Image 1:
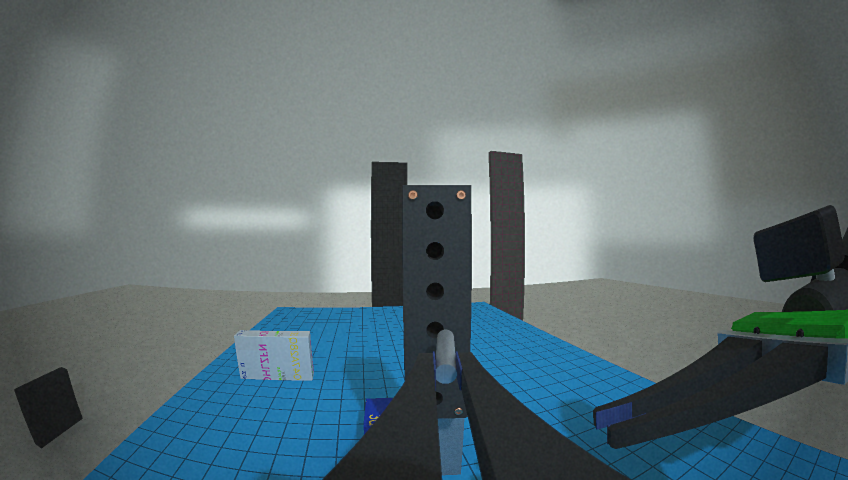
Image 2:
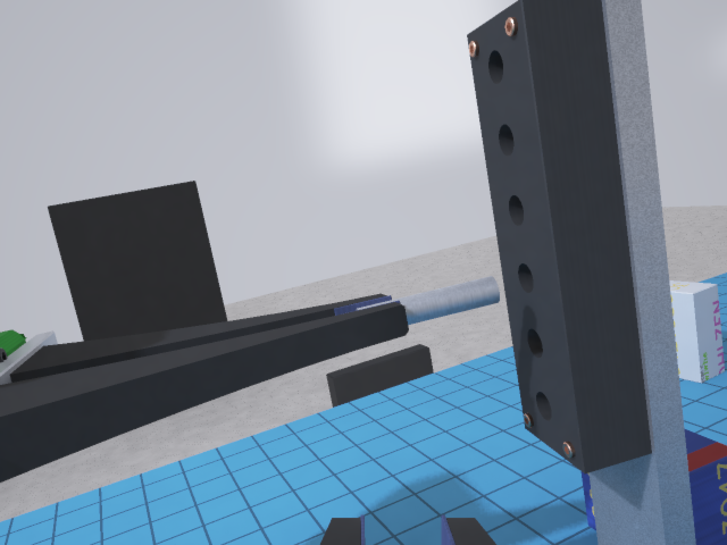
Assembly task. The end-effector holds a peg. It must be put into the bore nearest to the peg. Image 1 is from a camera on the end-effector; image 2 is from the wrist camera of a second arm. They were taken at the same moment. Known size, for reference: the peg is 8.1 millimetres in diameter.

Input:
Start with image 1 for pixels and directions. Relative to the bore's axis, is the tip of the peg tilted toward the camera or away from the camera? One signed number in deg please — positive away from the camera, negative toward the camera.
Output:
-1
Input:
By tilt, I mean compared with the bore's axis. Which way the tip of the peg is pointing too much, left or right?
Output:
It points too much to the right.
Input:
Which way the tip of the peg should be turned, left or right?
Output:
It should be turned to the left.
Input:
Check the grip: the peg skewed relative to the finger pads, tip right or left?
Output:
right
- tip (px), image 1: (445, 337)
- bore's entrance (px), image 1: (435, 330)
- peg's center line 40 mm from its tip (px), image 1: (445, 373)
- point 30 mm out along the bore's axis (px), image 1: (437, 350)
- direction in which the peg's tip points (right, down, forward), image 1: [0.06, -0.02, 1.00]
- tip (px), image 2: (494, 289)
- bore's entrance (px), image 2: (525, 278)
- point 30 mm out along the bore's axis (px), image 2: (432, 300)
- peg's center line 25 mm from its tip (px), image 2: (412, 309)
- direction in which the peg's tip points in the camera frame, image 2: [0.97, -0.23, 0.12]
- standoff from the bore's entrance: 13 mm
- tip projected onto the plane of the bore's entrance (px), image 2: (533, 280)
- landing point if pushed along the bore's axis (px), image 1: (443, 329)
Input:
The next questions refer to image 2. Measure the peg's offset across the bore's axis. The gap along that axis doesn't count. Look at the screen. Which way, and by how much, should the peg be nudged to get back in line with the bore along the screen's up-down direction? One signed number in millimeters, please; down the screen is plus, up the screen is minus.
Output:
-1 mm
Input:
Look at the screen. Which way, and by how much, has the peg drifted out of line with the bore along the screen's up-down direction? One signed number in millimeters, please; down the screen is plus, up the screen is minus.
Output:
+1 mm
